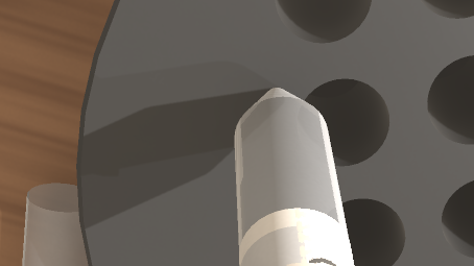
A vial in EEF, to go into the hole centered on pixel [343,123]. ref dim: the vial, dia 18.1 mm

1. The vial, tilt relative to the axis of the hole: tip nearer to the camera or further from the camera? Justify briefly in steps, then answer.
Tip at (276, 97)
50 mm back along its center line: (293, 242)
If it were straight, that would be at (283, 191)
The difference has a component of 54.7 px further from the camera
At about 5.59 px/mm, that's 54.7 / 5.59 = 9.8 mm
Its tail end leans asin(9.8 / 50) = 11° that way, so its tip points nearer to the camera
=> Nearer
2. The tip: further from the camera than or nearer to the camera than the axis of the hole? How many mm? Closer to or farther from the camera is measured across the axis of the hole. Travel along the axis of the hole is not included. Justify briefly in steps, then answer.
Tip at (276, 97), hole at (343, 123)
Gap along the axis ≈ 0.6 mm
Pushed straight in, it lands at (276, 96)
Its miss has a component of 37.8 px nearer to the camera
Scale that way ≈ 4.59 px/mm
Offset = 37.8 / 4.59 = 8.2 mm
=> 8.2 mm nearer
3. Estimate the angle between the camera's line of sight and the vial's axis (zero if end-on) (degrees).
29
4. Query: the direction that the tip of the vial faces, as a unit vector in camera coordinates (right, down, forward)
[-0.01, -0.57, 0.82]
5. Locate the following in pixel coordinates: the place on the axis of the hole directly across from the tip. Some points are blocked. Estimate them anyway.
(343, 124)
